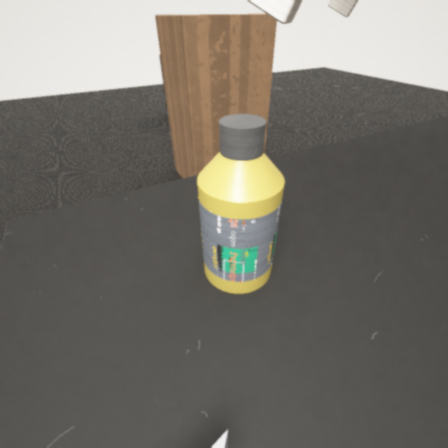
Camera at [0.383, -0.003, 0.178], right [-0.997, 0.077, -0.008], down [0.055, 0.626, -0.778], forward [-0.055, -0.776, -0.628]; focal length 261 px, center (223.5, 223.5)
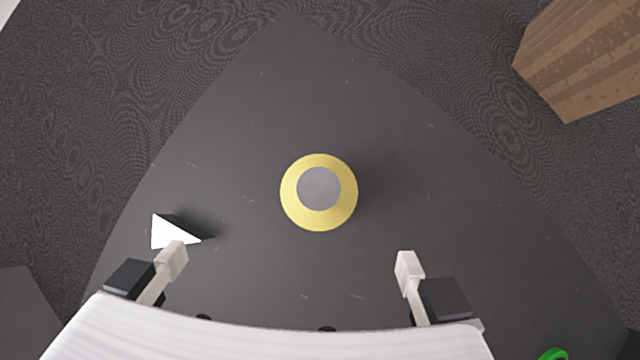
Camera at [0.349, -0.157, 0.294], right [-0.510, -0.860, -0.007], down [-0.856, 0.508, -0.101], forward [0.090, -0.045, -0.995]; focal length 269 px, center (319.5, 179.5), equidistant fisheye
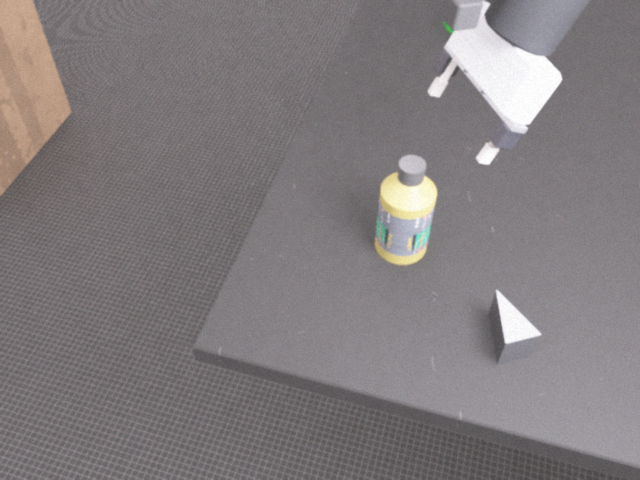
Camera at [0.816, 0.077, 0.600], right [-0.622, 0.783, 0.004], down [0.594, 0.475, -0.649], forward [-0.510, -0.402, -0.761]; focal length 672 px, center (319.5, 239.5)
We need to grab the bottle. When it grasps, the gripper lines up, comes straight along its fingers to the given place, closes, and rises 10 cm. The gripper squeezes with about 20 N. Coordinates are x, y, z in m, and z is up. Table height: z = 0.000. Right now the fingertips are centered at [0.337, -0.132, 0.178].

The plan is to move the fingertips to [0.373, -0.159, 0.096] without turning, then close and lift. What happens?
It's held firmly, and lifts cleanly.

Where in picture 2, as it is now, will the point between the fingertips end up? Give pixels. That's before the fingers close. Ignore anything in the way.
[307, 178]

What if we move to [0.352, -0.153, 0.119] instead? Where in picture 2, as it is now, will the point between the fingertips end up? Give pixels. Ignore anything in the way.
[313, 207]

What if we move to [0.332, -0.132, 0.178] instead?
[292, 269]

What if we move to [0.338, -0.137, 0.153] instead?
[299, 244]

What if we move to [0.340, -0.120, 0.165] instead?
[264, 261]
